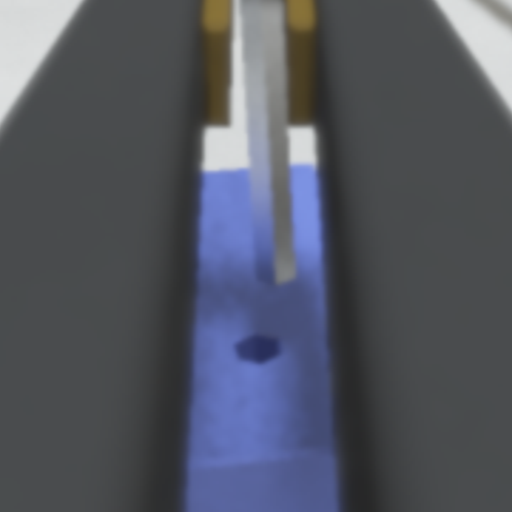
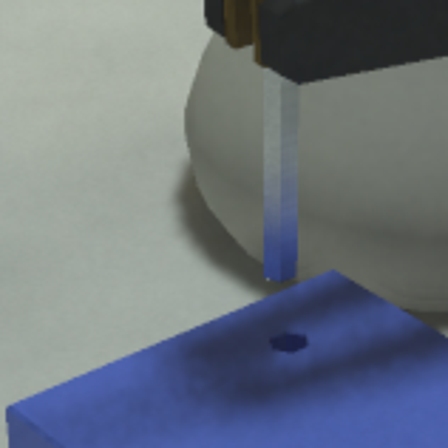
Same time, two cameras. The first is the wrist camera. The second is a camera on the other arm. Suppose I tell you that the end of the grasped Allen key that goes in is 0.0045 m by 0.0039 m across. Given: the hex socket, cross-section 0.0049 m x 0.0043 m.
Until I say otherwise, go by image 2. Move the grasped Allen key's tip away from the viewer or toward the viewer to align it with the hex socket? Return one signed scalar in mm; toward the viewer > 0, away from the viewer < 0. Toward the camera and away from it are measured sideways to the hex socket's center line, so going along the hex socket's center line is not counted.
1.6
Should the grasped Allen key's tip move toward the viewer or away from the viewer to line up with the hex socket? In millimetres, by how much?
toward, 1.6 mm
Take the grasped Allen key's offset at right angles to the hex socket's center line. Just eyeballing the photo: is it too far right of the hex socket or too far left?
It's too far left.
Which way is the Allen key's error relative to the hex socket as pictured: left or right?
Left
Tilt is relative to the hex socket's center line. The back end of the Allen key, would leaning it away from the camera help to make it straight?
Yes
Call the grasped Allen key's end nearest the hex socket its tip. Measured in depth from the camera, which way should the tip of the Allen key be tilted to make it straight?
Toward the camera
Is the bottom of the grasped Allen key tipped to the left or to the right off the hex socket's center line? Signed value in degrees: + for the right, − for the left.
-1
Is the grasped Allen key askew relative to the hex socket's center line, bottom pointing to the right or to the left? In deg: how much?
left, 1°
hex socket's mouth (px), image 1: (257, 347)
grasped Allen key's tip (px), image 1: (275, 273)
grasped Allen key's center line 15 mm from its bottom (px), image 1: (268, 137)
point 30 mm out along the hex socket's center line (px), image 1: (253, 75)
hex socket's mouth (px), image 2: (289, 341)
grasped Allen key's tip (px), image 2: (280, 273)
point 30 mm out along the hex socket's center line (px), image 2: (286, 112)
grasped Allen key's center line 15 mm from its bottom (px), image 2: (280, 160)
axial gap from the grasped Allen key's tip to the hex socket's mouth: 8.5 mm
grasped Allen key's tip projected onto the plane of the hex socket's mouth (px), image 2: (281, 335)
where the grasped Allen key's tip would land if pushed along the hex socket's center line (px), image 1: (276, 346)
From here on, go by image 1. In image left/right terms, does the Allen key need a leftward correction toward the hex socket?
Yes
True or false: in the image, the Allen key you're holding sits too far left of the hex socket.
False
